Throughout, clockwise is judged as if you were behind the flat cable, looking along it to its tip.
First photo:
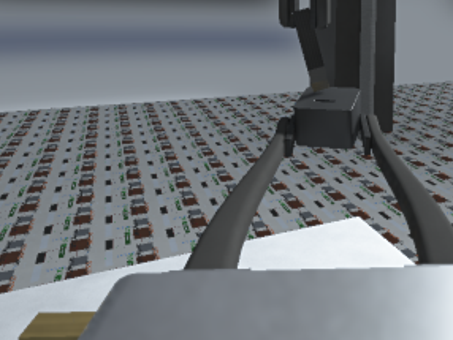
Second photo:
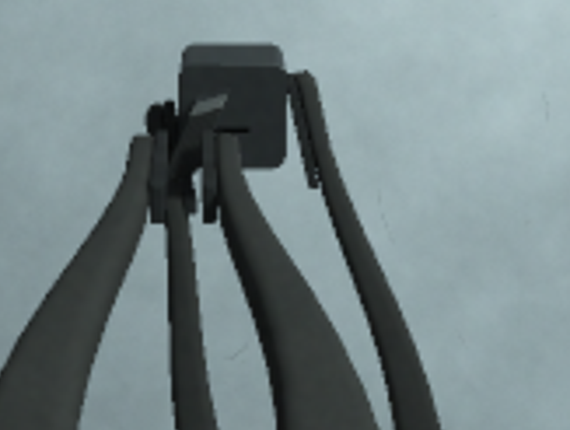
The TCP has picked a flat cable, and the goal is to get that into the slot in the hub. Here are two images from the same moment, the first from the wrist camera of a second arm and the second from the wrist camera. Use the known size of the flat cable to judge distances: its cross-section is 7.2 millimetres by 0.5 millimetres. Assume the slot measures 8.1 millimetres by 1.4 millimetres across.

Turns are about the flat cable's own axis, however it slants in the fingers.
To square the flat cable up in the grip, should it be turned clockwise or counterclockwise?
clockwise
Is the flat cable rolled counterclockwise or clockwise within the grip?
counterclockwise
